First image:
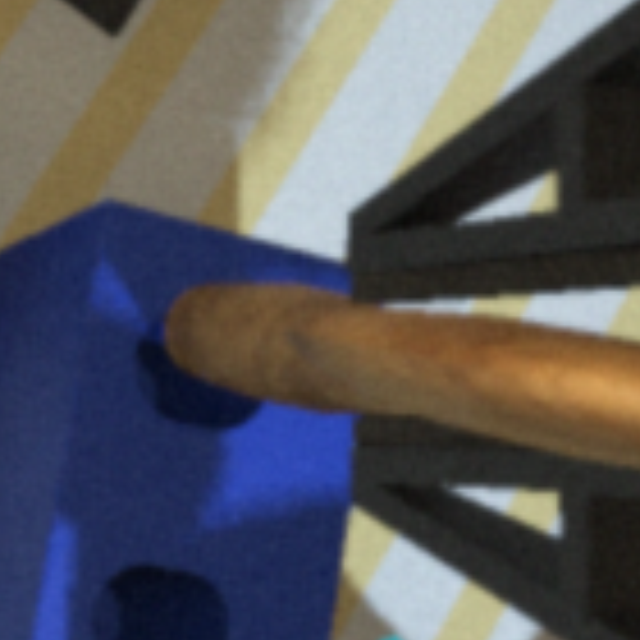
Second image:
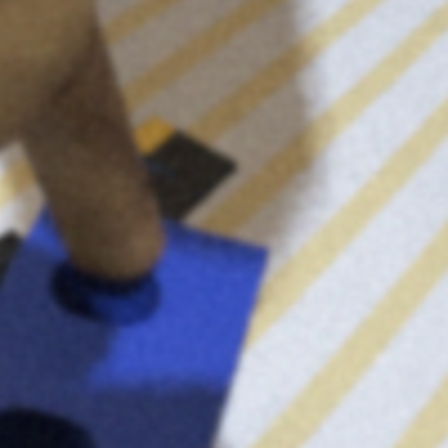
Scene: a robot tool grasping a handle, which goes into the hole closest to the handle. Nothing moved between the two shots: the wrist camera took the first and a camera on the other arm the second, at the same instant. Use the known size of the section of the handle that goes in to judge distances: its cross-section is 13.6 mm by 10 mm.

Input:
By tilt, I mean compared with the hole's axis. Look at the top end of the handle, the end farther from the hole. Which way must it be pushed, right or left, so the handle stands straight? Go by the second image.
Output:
Right
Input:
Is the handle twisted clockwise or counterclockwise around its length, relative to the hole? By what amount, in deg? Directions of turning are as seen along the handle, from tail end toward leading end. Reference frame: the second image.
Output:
counterclockwise, 0.2°
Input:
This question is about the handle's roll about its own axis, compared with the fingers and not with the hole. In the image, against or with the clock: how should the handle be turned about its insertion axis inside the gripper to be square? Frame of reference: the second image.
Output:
against the clock
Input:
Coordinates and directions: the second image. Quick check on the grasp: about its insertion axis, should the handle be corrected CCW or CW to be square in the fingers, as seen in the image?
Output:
CCW
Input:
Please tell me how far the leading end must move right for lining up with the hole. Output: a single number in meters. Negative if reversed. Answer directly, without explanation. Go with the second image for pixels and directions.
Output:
-0.002
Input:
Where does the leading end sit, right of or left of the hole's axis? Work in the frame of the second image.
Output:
right
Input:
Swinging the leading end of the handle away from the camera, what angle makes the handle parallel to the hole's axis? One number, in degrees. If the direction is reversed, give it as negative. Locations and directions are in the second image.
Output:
-6.8
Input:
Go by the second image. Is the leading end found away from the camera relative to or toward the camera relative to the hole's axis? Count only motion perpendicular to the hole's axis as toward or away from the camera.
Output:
away
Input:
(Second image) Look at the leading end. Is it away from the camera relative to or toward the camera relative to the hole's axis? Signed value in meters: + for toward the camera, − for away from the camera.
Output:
-0.004
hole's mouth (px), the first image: (203, 371)
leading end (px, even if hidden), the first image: (224, 334)
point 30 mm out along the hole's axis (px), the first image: (321, 343)
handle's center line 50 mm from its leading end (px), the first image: (303, 348)
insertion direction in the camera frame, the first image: [-0.45, 0.03, 0.89]
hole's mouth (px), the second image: (105, 288)
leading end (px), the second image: (121, 259)
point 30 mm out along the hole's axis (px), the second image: (118, 120)
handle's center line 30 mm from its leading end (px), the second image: (67, 110)
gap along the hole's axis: 0.002 m
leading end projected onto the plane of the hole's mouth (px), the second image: (120, 269)
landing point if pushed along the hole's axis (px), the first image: (217, 336)
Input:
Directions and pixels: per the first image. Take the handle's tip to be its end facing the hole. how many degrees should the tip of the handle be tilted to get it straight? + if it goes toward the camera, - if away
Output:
+16.1°
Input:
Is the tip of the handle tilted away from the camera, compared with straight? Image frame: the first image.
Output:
Yes
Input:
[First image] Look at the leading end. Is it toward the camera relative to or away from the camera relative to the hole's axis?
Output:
away
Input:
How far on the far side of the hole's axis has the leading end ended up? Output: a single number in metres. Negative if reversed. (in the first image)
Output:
+0.003
